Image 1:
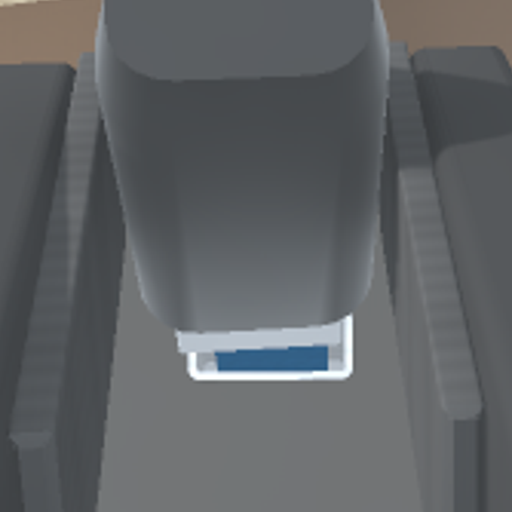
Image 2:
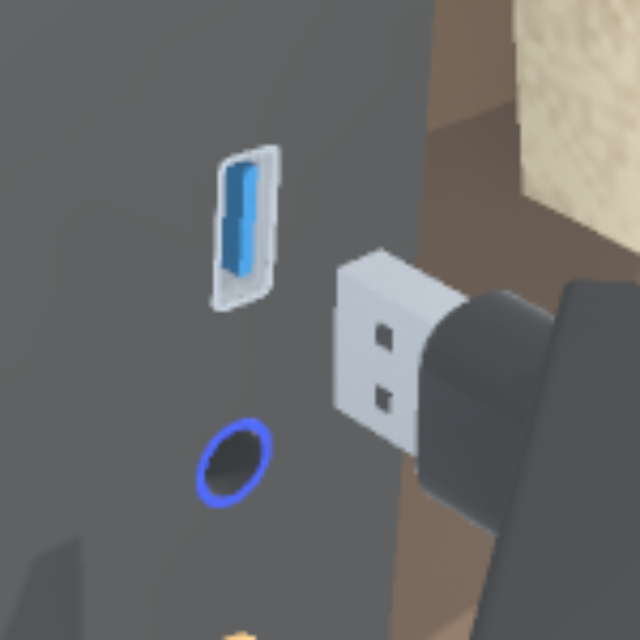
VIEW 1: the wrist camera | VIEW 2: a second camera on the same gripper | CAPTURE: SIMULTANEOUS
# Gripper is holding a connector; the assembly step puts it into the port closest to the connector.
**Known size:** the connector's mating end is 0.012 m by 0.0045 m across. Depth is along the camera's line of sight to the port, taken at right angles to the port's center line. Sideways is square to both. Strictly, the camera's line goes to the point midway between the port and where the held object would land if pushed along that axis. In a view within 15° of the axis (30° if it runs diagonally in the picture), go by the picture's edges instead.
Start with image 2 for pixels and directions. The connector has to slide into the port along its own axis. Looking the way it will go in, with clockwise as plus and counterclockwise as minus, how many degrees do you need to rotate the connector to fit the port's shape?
+3°

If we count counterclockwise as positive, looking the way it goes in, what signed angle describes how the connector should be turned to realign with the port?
-3°

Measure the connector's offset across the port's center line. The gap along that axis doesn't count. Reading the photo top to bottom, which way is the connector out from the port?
Toward the bottom

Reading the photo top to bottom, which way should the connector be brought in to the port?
Toward the top

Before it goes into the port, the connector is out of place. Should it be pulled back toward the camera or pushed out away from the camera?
Pushed out

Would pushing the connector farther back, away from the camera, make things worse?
No
